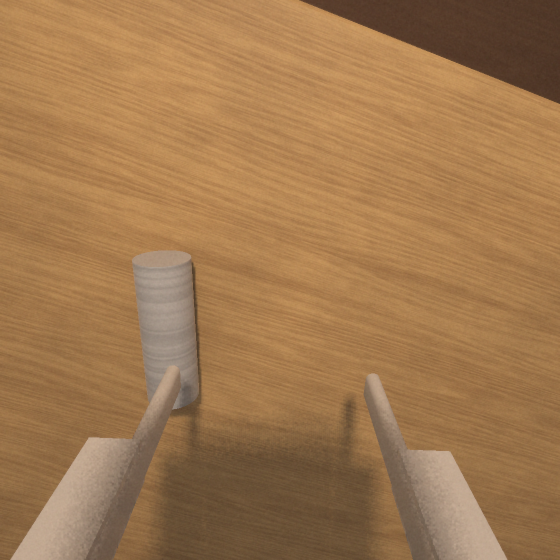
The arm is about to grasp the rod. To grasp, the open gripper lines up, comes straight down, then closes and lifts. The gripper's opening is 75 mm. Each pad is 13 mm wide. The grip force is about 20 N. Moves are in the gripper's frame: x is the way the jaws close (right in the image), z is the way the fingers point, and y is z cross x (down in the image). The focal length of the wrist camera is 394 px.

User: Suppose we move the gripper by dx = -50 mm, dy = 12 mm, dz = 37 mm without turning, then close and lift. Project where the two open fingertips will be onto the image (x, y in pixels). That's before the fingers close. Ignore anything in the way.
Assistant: (101, 350) and (249, 356)

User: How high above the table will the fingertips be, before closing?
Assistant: 15 mm

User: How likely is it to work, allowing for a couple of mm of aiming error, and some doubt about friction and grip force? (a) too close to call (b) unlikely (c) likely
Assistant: a

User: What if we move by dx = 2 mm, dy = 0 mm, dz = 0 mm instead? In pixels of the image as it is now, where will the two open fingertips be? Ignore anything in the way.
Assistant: (185, 377) and (367, 384)

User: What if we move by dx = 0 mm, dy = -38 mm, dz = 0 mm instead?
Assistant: (176, 291) and (375, 299)

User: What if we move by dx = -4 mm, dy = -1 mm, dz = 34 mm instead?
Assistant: (189, 334) and (342, 340)

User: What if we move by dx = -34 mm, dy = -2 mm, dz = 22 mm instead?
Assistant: (118, 343) and (281, 349)

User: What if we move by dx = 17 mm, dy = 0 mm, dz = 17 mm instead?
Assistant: (228, 357) and (395, 363)

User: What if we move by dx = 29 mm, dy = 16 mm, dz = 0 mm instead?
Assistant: (250, 411) and (427, 418)

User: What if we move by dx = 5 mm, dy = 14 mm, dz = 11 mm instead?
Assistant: (199, 390) and (366, 396)
